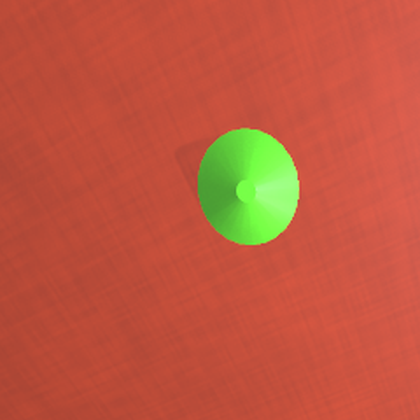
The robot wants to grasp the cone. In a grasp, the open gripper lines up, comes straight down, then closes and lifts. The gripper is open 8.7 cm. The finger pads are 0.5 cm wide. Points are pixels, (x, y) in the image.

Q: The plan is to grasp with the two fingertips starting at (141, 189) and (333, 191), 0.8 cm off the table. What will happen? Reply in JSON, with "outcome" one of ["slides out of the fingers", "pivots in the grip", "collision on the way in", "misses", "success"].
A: {"outcome": "slides out of the fingers"}
